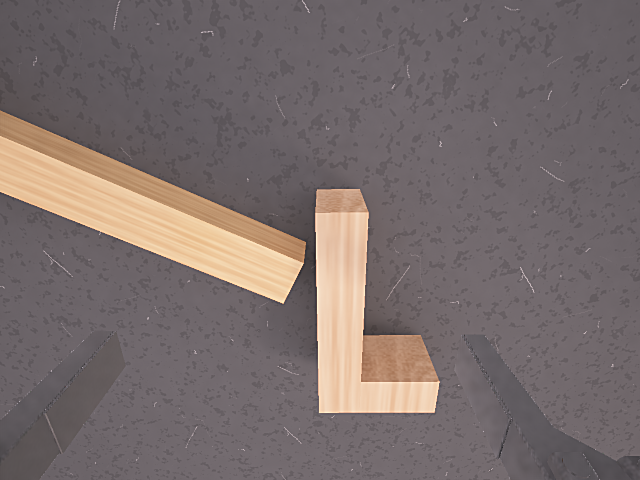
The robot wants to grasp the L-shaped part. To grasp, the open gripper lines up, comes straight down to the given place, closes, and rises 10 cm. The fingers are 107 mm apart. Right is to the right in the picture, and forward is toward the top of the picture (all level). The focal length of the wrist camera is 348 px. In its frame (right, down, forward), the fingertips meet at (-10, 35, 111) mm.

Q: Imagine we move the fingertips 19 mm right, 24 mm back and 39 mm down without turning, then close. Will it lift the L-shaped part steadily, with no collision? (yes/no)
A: yes

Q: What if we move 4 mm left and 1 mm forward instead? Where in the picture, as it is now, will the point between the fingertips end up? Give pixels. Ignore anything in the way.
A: (276, 348)

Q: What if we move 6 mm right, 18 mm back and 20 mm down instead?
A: (310, 351)
